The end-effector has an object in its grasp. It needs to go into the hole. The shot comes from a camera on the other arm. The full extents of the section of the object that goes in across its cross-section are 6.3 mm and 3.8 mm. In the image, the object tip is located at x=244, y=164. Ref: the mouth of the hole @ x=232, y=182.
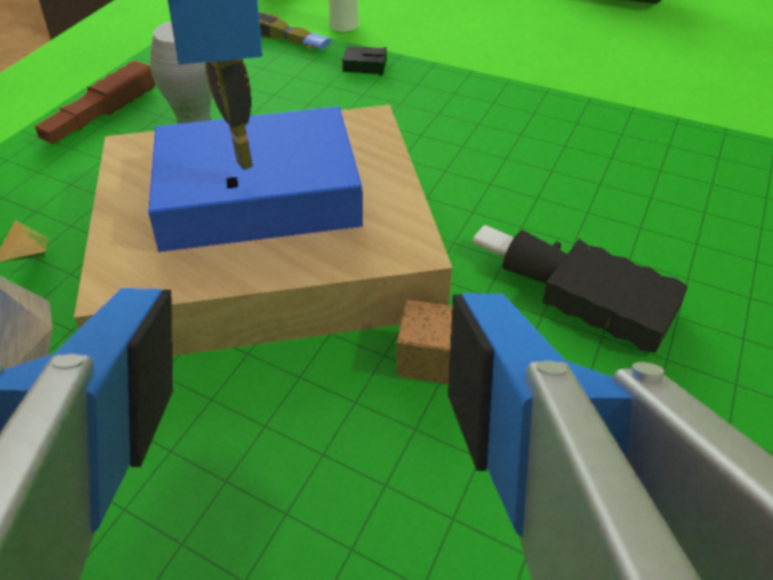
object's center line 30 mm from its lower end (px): x=229, y=88
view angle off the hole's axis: 52°
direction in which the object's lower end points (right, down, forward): [0.09, 0.78, 0.62]
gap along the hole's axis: 0.007 m
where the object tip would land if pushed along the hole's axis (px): x=247, y=181
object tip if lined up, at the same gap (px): x=229, y=165
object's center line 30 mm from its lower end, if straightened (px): x=234, y=87

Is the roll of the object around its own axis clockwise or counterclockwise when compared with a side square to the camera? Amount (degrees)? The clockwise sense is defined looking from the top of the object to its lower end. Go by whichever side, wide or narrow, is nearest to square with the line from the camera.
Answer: Hard to tell from this view: somewhere between 11° counterclockwise and 39° counterclockwise. A closer look or another angle would help.

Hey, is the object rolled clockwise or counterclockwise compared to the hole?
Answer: counterclockwise

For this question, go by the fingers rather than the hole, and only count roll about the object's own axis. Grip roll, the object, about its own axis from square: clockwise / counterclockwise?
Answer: counterclockwise

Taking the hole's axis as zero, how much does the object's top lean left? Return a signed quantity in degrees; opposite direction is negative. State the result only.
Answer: 3

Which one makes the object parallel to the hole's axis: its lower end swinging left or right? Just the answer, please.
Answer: left
